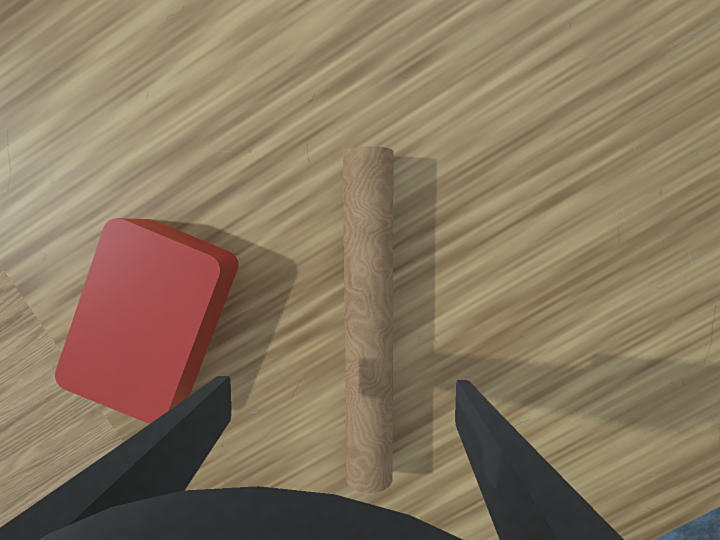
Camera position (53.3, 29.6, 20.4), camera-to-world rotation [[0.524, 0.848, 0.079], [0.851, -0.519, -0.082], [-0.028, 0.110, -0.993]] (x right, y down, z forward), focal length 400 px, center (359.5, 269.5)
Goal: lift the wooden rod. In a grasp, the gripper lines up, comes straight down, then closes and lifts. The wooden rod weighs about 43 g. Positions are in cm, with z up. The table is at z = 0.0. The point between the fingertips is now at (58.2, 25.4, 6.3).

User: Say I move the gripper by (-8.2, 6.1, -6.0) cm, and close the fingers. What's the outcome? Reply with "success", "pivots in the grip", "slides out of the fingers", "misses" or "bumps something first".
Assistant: success
